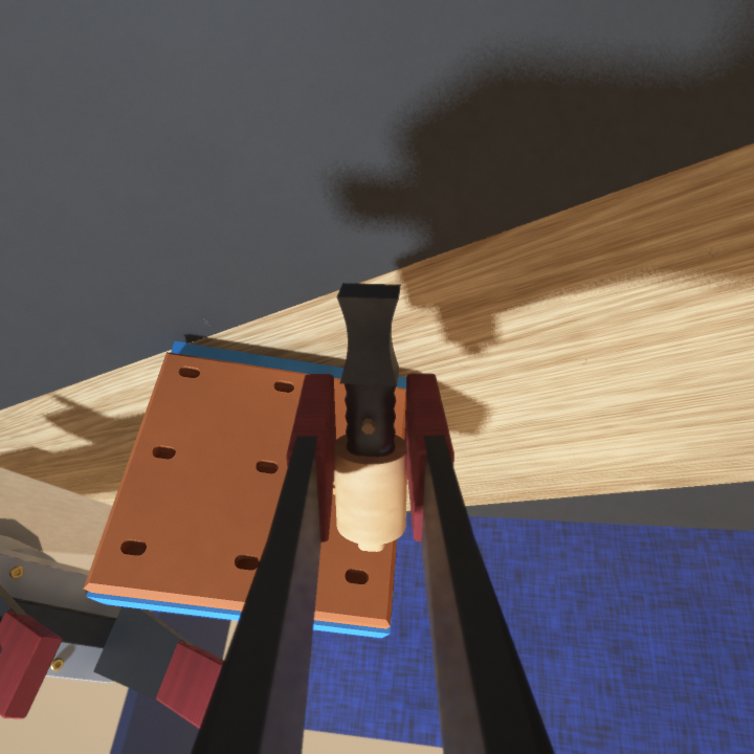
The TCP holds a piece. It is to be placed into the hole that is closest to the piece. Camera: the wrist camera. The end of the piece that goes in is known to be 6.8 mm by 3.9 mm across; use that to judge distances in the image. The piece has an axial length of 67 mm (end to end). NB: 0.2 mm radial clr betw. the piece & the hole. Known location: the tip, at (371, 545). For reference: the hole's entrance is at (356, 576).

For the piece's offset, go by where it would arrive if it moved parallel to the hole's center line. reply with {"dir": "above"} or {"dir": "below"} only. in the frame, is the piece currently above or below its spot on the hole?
{"dir": "above"}
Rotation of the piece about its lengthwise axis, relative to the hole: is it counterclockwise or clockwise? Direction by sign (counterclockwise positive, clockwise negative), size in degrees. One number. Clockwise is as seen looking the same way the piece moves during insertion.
-1
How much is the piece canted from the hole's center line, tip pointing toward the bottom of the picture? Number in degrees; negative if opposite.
+33
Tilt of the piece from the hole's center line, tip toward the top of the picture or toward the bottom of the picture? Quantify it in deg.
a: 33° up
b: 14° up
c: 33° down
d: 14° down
c
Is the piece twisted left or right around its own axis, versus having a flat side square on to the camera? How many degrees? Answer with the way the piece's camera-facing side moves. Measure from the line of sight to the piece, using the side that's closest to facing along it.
6° left
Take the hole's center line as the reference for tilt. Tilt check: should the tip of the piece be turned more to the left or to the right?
left
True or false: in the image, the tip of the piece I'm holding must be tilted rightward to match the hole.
False
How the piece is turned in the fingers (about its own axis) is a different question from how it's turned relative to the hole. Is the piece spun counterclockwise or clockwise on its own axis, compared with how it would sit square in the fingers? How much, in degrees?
6° clockwise
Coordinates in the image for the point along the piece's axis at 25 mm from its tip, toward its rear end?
(370, 466)
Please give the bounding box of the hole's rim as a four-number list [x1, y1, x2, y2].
[345, 568, 368, 584]
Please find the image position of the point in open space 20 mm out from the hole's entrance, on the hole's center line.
(364, 563)
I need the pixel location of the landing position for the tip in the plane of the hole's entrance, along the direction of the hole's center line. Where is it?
(358, 567)
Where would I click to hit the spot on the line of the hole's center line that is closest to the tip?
(369, 556)
